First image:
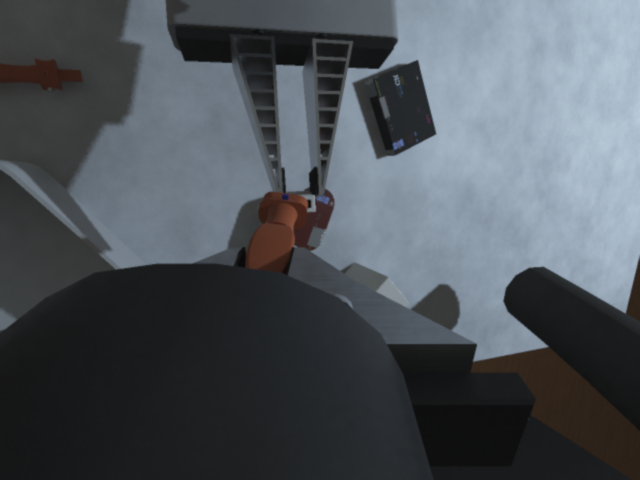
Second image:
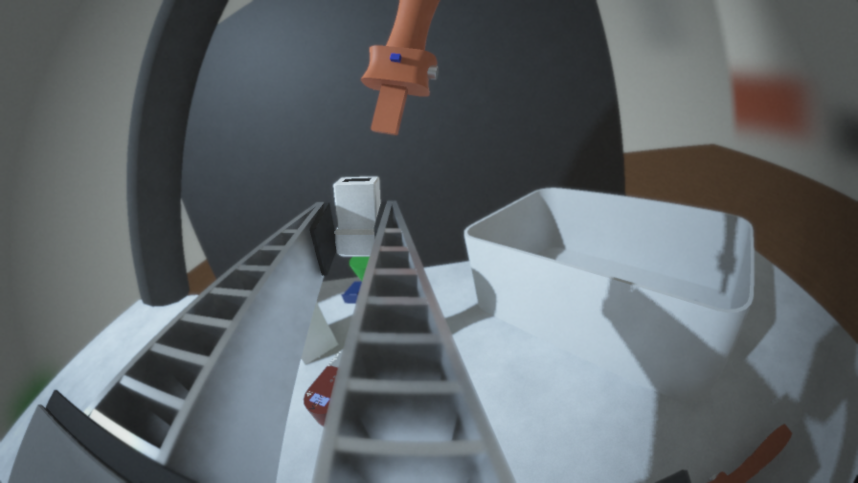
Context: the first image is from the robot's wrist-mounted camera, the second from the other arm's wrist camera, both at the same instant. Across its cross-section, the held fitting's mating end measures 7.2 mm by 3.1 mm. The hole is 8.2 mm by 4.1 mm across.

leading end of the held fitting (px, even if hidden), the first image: (287, 196)
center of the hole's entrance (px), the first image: (303, 204)
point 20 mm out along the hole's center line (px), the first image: (310, 207)
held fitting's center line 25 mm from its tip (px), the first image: (282, 215)
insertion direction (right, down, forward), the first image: [-0.21, -0.17, 0.96]
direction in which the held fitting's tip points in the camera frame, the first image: [0.00, -0.41, 0.91]
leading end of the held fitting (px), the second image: (384, 132)
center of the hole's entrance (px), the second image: (356, 179)
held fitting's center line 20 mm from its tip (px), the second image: (400, 67)
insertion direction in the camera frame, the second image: [0.00, 0.91, 0.41]
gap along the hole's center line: 14.7 mm
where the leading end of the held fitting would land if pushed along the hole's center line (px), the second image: (385, 182)
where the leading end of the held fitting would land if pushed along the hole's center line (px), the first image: (284, 195)
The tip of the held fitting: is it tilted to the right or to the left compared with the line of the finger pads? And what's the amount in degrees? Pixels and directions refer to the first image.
0°
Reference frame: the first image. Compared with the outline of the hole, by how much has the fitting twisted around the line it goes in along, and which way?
Clockwise, 9°.
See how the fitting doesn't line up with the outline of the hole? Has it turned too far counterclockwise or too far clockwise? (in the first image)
clockwise
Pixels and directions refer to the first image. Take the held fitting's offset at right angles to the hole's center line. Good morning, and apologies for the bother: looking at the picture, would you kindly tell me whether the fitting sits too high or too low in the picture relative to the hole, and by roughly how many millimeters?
Too high, by 4.7 mm
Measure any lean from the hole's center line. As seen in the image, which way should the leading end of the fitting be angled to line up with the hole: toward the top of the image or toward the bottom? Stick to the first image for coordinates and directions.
bottom
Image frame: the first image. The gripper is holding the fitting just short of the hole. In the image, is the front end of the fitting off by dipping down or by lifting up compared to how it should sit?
up
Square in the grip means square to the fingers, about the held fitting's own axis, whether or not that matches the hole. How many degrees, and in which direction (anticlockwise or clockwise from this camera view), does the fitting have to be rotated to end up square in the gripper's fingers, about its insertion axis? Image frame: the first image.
9°, anticlockwise
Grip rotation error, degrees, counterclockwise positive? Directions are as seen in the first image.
-9°
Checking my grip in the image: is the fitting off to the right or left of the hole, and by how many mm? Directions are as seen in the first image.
Left, 9.9 mm
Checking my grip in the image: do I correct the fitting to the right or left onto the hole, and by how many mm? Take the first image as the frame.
Right, 9.9 mm
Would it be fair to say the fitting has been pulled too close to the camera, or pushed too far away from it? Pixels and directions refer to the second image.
pulled
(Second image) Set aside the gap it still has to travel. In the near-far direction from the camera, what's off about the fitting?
It's too near the camera.
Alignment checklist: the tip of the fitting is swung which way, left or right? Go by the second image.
left
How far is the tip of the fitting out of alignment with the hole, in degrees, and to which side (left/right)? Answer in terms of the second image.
15 degrees, left
